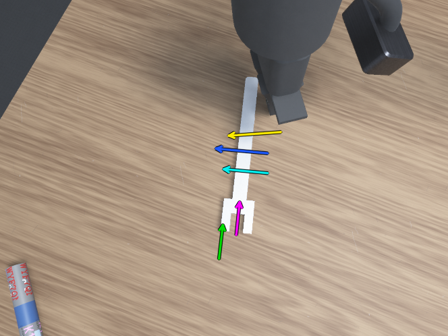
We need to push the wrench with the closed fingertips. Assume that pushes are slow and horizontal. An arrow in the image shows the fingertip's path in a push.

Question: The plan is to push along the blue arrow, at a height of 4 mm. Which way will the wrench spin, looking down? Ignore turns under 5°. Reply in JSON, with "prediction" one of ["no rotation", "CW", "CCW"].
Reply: {"prediction": "CCW"}
